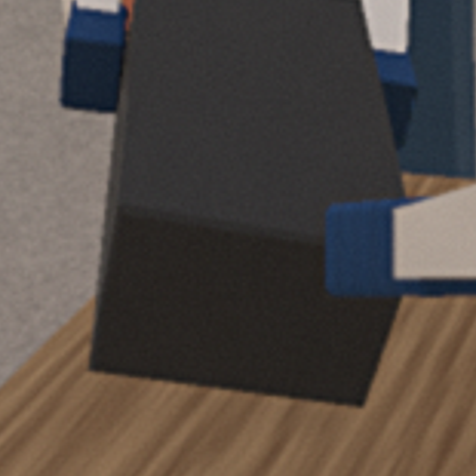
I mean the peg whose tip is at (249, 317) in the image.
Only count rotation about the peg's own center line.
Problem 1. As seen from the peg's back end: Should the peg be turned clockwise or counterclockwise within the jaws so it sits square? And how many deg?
Clockwise, 3 deg
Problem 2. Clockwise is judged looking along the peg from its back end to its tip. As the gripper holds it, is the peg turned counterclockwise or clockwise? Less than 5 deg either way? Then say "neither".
neither
